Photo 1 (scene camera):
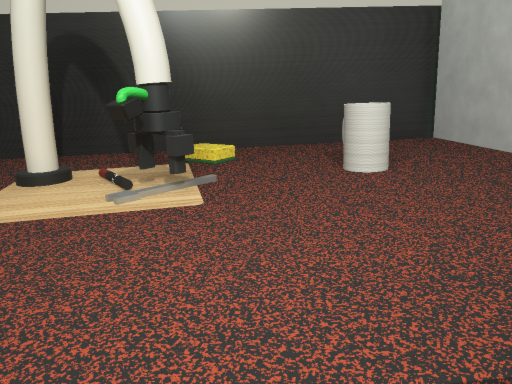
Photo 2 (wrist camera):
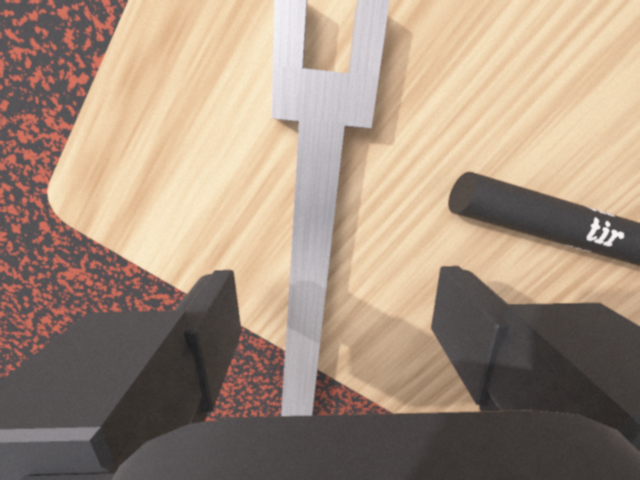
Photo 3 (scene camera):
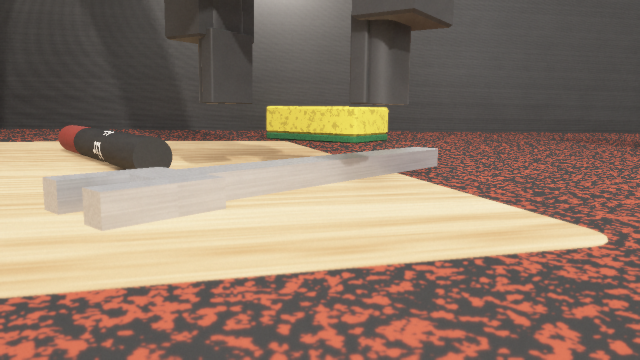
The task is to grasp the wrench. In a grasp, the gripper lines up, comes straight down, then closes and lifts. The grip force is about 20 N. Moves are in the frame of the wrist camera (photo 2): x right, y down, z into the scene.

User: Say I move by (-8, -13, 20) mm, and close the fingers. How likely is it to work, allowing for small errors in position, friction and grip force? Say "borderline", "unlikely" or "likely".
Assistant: borderline

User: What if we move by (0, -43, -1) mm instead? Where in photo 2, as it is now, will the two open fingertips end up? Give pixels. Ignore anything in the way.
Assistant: (237, 171) and (435, 169)

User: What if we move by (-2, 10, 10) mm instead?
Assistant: (240, 324) and (417, 321)

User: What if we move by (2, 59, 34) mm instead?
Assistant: (264, 416) and (407, 412)

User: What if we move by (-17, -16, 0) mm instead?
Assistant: (187, 252) and (383, 249)
